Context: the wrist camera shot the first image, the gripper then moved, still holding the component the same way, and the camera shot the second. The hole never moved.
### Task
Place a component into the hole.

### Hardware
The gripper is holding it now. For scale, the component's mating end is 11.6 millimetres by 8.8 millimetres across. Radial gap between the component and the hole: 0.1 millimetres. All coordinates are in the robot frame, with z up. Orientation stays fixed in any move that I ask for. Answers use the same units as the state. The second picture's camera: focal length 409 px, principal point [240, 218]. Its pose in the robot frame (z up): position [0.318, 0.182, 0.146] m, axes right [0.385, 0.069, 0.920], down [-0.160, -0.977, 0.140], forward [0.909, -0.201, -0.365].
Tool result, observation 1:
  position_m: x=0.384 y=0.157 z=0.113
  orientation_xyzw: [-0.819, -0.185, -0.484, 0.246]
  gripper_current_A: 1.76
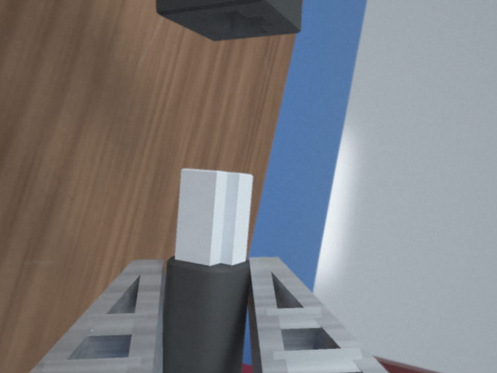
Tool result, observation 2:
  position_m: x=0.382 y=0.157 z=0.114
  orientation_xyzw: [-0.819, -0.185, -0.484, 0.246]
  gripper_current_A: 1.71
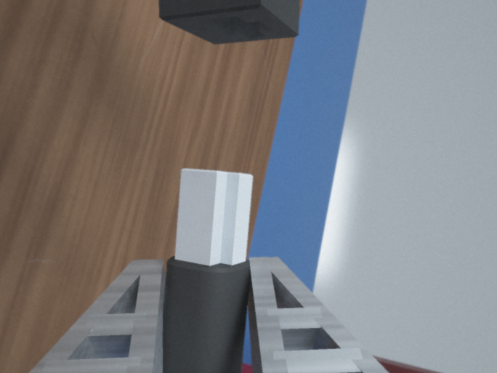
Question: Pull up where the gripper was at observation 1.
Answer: x=0.384 y=0.157 z=0.113
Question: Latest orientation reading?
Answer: [-0.819, -0.185, -0.484, 0.246]
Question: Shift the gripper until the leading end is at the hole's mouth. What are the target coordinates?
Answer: x=0.382 y=0.180 z=0.115
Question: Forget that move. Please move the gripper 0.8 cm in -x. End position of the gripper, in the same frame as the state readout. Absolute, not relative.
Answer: x=0.374 y=0.157 z=0.114
